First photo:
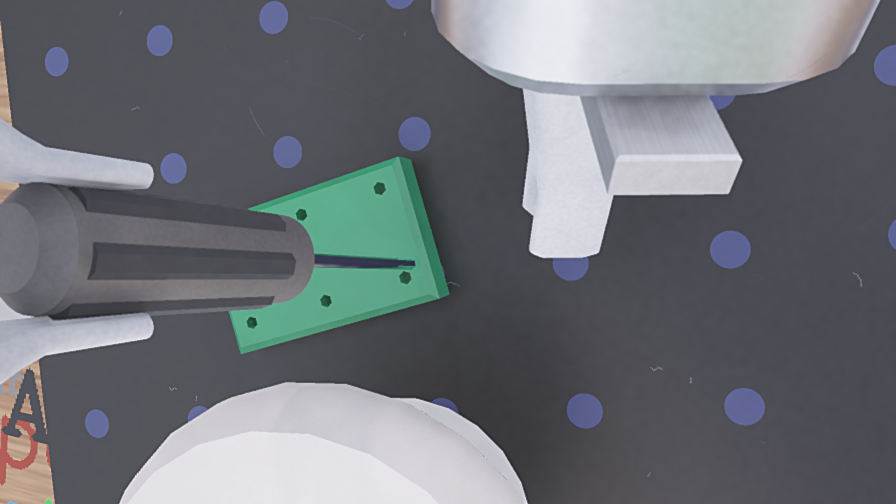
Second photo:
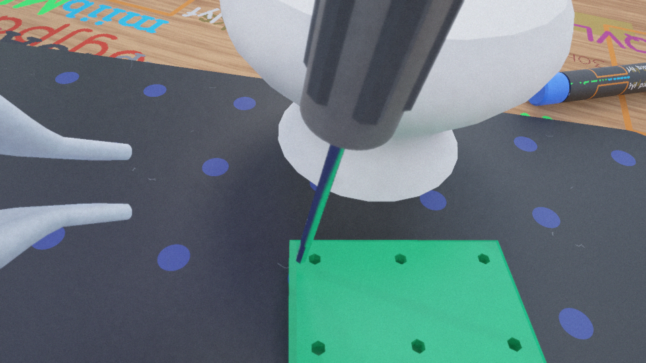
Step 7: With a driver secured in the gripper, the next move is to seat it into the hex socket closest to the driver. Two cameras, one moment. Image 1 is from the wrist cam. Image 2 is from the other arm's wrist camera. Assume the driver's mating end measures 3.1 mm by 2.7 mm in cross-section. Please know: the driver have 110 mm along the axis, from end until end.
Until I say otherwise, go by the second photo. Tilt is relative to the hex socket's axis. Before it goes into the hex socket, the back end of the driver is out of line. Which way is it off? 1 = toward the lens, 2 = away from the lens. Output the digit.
1
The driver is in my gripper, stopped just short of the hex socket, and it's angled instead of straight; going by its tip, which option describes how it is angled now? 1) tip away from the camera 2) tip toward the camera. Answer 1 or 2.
1
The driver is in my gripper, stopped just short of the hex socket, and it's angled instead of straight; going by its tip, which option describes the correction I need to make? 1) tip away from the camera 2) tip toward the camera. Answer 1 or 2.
2
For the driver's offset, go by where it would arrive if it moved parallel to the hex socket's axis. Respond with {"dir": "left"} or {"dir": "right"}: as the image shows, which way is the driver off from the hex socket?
{"dir": "left"}
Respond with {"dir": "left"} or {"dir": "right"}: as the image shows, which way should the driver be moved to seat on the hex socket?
{"dir": "right"}
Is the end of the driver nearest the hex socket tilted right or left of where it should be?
left
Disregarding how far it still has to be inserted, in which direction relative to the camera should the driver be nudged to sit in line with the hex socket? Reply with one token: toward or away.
away
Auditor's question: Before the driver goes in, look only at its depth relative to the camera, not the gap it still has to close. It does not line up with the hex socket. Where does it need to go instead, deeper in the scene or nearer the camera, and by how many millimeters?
Deeper in the scene, 3 mm
